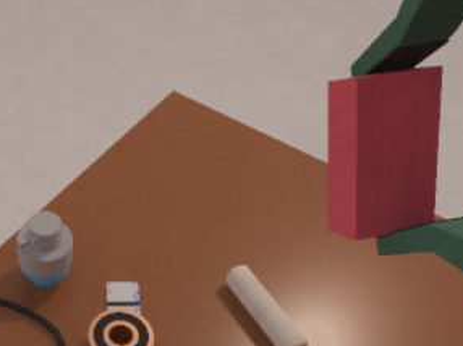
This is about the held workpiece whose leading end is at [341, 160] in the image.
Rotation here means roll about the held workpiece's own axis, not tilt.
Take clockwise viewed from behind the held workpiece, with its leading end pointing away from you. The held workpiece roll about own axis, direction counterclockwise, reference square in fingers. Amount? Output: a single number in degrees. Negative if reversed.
19
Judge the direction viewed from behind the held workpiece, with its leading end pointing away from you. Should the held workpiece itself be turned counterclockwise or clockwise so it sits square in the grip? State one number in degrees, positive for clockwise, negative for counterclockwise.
19
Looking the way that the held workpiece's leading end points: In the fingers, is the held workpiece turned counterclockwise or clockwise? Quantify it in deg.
counterclockwise, 19°
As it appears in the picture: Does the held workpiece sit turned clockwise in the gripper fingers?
yes
